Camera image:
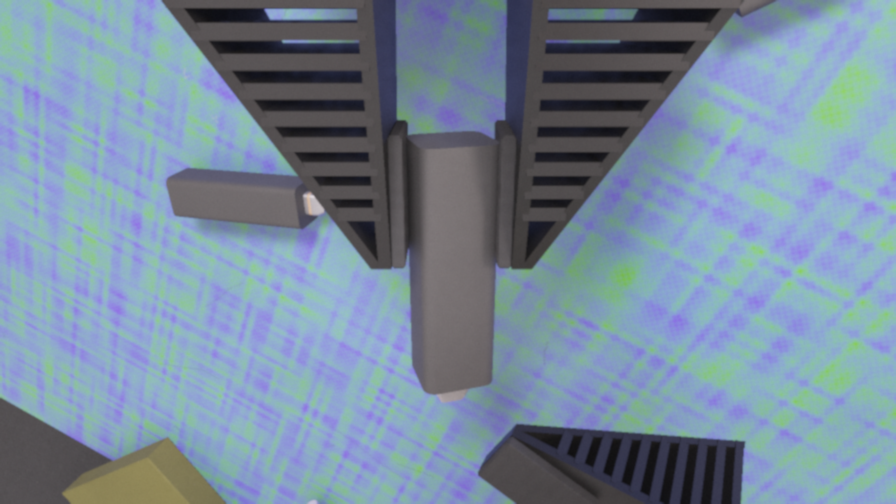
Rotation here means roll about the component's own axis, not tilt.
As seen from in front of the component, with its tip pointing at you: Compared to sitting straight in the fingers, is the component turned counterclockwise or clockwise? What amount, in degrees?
Clockwise, 16.9°
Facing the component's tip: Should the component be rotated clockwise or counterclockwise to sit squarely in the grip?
Counterclockwise
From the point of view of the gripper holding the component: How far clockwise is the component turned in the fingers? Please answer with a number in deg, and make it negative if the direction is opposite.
-16.9
